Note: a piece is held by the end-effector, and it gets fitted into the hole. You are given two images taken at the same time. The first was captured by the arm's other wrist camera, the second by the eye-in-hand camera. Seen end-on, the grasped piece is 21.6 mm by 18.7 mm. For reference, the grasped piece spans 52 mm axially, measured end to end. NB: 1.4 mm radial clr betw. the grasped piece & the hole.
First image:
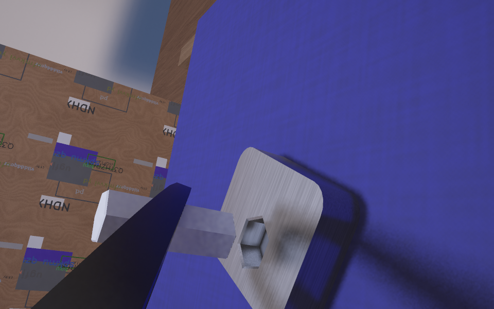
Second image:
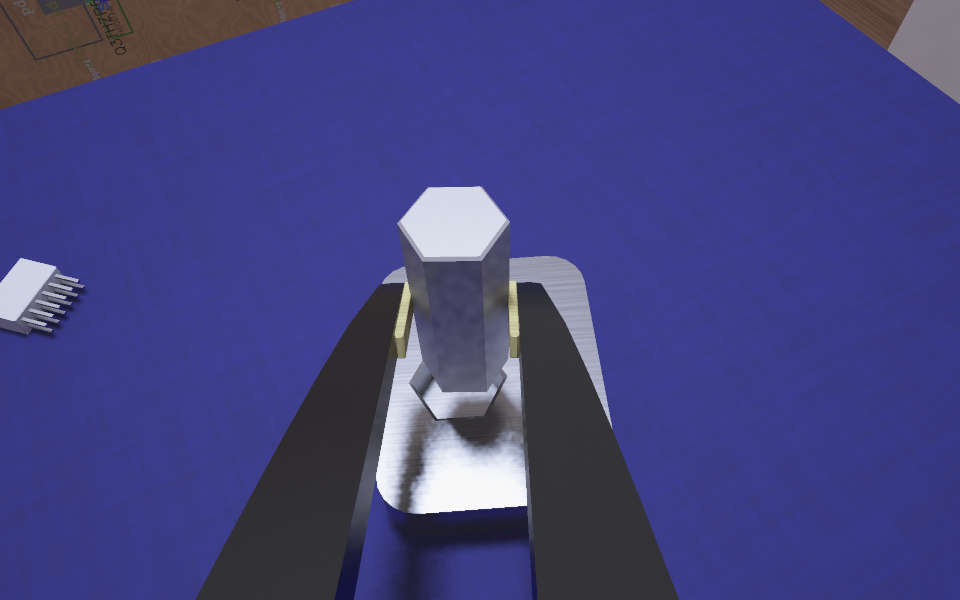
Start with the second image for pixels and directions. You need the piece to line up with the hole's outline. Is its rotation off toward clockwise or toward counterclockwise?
It's off toward clockwise.

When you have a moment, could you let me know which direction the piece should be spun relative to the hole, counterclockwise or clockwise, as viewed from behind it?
Counterclockwise

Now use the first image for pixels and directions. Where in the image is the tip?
[224, 235]

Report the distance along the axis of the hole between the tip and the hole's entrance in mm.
16.7 mm

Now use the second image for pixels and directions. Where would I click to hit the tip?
[465, 359]

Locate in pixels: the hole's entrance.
[458, 379]

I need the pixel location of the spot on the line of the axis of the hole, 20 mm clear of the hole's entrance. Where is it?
[454, 342]

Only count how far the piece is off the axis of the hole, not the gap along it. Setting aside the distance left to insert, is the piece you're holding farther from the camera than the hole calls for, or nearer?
Nearer

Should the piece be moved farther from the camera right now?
Yes

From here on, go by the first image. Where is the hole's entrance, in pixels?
[252, 242]

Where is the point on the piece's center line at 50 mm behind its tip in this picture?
[105, 216]

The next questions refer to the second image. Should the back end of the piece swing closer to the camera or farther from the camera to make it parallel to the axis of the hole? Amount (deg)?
Closer, 1°

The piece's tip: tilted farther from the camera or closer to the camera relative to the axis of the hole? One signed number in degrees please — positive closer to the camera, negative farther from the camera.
1

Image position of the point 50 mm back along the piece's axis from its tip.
[453, 228]

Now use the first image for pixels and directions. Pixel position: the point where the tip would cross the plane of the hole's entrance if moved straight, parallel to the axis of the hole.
[257, 241]

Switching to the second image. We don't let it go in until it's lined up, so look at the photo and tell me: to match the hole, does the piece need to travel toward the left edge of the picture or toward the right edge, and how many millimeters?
Toward the left edge, 2.3 mm

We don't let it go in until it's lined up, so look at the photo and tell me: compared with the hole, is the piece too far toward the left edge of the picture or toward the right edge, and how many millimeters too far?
Toward the right edge, 2.3 mm

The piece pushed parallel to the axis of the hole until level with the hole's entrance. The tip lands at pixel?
[467, 390]
